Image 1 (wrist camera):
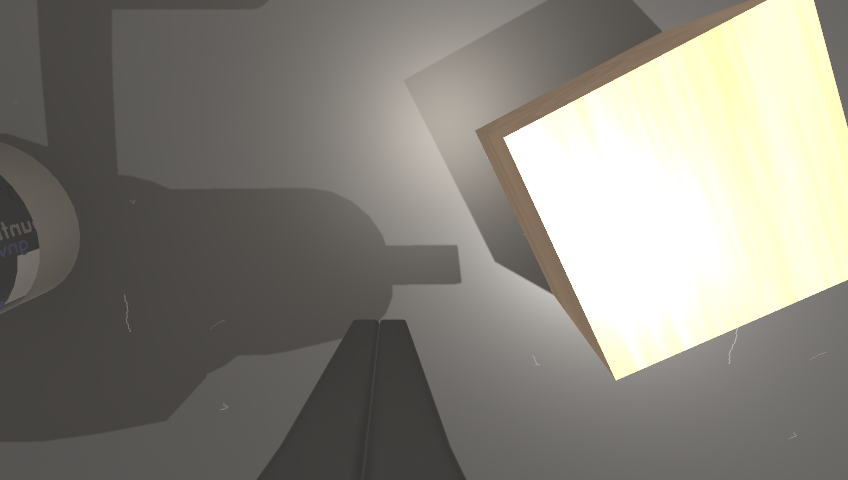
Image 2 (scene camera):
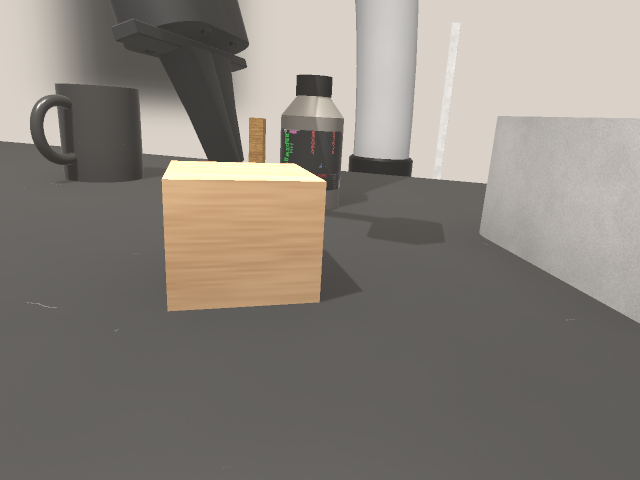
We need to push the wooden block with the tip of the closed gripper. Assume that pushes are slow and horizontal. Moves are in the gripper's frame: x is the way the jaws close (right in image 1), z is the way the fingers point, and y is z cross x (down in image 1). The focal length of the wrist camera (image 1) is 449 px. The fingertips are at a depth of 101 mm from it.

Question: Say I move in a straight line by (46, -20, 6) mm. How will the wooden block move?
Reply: It slides along with almost no turn.

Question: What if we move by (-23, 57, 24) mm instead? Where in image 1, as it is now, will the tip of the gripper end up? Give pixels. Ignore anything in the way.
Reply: (327, 412)

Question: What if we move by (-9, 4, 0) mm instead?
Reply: (342, 355)

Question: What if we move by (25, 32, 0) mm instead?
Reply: (483, 430)

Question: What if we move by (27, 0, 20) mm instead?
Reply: (489, 286)
